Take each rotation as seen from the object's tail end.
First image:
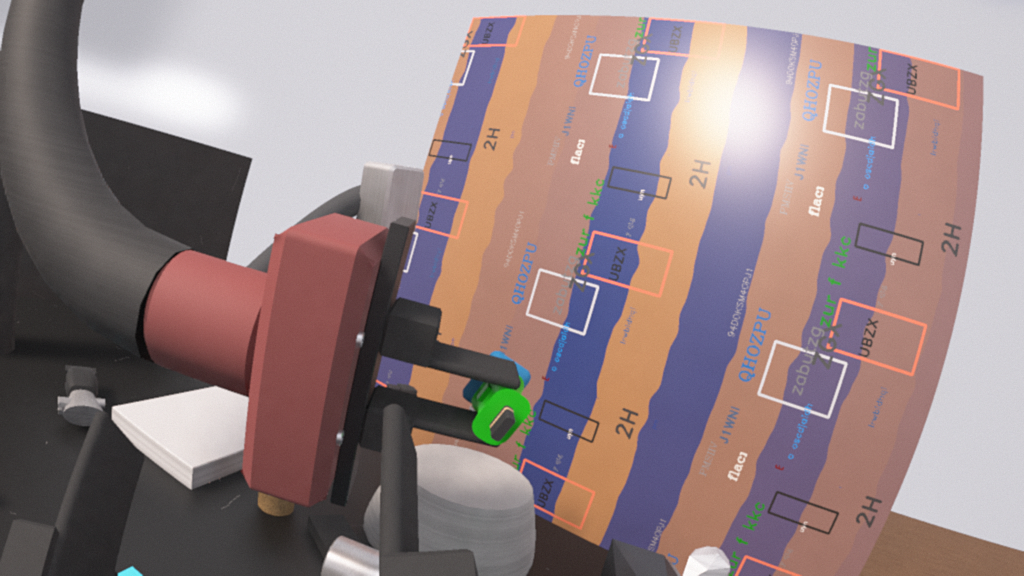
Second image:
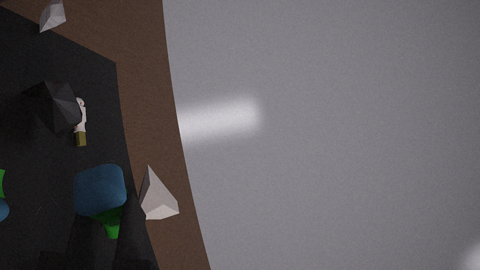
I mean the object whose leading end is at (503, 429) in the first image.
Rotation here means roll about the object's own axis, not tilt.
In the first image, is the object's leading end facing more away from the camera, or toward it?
toward
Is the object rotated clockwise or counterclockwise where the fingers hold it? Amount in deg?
counterclockwise, 20.1°
